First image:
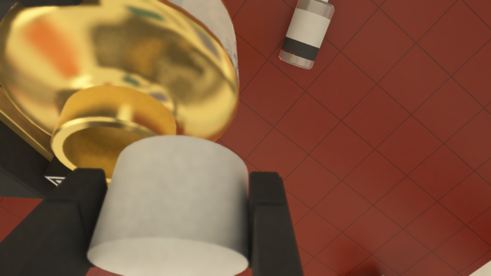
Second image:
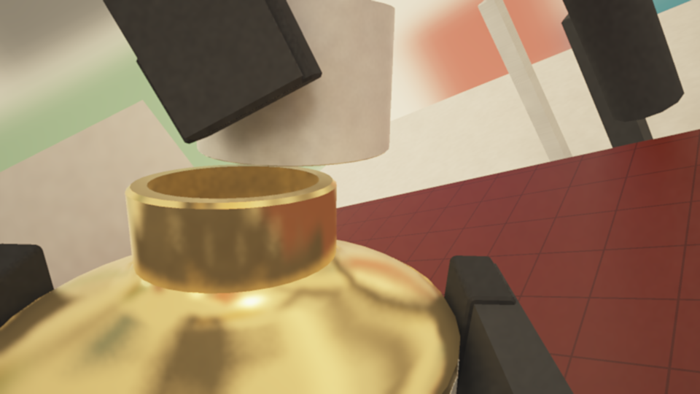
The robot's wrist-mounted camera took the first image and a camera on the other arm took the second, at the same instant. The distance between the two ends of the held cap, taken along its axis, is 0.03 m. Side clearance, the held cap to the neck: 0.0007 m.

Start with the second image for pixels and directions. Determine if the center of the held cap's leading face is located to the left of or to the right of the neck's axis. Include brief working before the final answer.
Leading end at x=296, y=145, neck at x=237, y=179
Gap along the axis ≈ 4.1 mm
Pushed straight on, it lands at x=296, y=162
Its miss has a component of 58.9 px to the right
Scale that way ≈ 4.76 px/mm
Offset = 58.9 / 4.76 = 12.4 mm
So: right

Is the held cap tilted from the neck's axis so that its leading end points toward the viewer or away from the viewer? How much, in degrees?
4 deg away

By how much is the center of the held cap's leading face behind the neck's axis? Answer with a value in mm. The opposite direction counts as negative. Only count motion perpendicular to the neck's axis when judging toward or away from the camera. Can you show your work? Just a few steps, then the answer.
The second image: leading end at x=296, y=145, neck at x=237, y=179
The first image: leading end at x=184, y=173, neck at x=115, y=156
Let g be the gap along the axis, d the offset away from the second image's camera, and s the offset to the right in the second image
s ≈ 12.4 mm
In the second image it looks 7.6 mm out along the axis: 0.98 g + 0.19 d - 0.01 s = 7.6
In the first image it looks 23.0 mm across the axis (right is positive): 0.76 d + 0.66 s = 23.0
Solving: g = 4.1 mm, d = 19.5 mm
So: 19.5

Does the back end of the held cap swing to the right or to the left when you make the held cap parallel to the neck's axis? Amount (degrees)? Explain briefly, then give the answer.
Leading end at x=296, y=145
20 mm back along its center line: x=294, y=56
If it were straight, that would be at x=295, y=56
The difference has a component of 1.2 px to the left
At about 4.49 px/mm, that's 1.2 / 4.49 = 0.3 mm
Its back end leans asin(0.3 / 20) = 1° that way, so its leading end points to the right
So: 1 deg right
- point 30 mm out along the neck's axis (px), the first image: x=92, y=247
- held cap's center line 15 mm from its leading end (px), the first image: x=178, y=214
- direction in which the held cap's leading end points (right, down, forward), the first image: [-0.01, -0.79, 0.61]
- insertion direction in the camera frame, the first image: [-0.08, -0.79, 0.61]
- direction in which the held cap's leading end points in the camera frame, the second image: [-0.02, 0.95, 0.30]
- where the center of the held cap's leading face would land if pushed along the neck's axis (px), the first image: x=185, y=163

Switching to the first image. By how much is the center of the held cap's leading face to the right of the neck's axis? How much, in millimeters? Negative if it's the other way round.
23.3
